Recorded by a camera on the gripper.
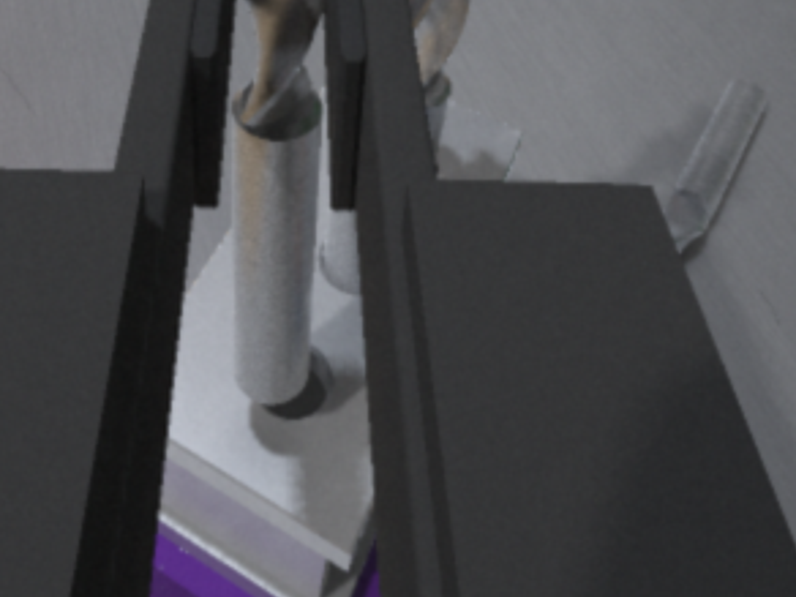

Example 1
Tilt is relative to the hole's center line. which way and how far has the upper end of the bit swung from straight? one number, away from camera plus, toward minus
+5°
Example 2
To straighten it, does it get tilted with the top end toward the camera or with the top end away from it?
Top toward
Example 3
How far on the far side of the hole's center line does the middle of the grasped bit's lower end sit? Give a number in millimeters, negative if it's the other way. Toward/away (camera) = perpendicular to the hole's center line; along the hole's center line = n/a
-5
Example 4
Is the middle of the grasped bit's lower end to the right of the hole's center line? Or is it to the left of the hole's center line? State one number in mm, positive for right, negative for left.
-3
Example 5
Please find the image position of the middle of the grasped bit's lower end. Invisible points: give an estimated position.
(270, 371)
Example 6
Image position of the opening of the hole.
(292, 379)
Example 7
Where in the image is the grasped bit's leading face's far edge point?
(273, 343)
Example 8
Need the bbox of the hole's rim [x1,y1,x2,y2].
[256, 343, 328, 417]
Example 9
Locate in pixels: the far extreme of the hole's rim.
(296, 343)
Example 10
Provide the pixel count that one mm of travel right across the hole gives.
7.3
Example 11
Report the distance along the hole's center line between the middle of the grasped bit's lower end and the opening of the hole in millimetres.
10 mm
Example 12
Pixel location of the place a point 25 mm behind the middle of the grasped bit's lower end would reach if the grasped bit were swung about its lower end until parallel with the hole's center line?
(280, 257)
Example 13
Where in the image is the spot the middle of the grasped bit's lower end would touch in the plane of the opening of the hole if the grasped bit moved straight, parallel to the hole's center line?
(267, 410)
